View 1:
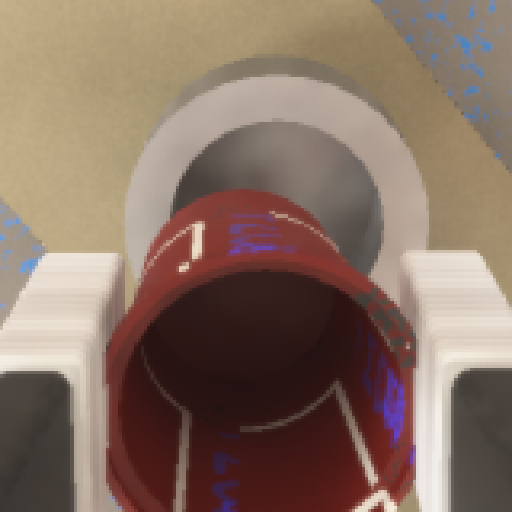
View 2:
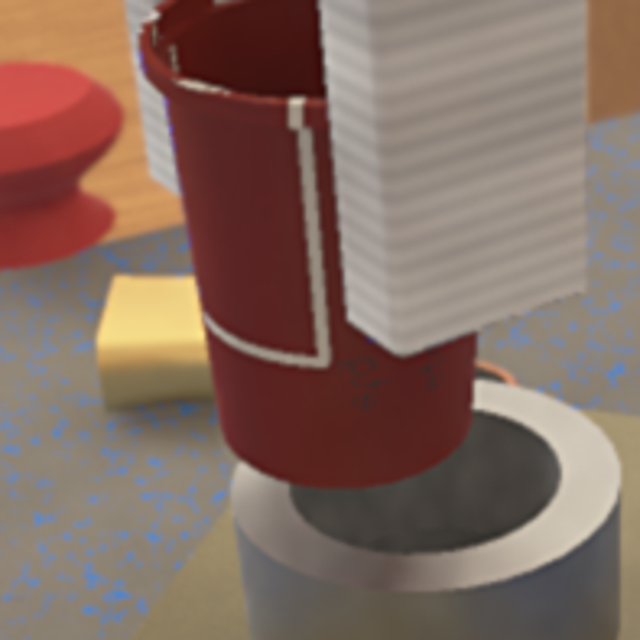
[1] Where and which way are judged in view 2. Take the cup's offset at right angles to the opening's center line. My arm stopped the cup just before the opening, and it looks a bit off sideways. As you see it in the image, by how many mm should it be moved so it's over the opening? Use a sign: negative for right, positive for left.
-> -7 mm
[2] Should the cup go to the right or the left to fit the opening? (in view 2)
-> It should go to the right.
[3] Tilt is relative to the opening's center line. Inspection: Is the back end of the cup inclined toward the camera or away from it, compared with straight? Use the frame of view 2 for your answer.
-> The back end is inclined 3° toward the camera.
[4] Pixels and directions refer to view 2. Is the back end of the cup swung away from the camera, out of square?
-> No
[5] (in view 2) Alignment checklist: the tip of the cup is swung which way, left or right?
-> left
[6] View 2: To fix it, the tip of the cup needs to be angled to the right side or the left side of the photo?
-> It needs to be angled to the right side.
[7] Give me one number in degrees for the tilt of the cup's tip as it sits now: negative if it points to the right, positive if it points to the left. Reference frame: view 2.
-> +2°
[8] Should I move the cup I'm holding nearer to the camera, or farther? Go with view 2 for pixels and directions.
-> I should move it nearer.
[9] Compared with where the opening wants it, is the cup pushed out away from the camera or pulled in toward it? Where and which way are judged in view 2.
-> Pushed out
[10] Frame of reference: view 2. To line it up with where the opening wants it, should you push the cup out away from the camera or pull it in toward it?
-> Pull in
